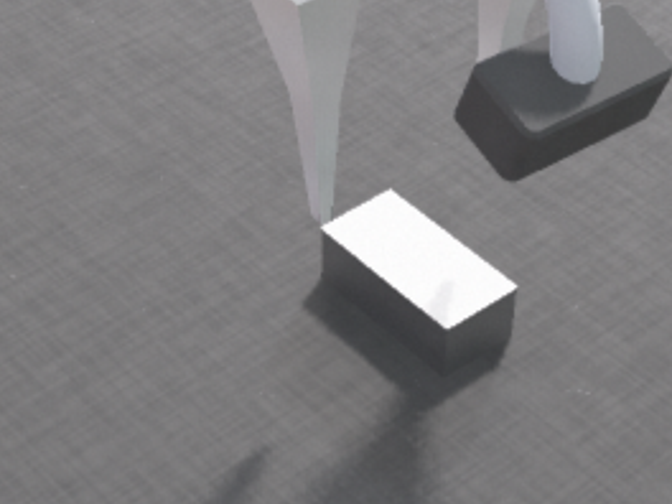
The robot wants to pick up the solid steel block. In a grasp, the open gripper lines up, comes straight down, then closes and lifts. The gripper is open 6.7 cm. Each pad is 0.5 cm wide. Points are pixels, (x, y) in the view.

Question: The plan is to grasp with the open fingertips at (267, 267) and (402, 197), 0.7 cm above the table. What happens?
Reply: The fingers miss it, and close on air.
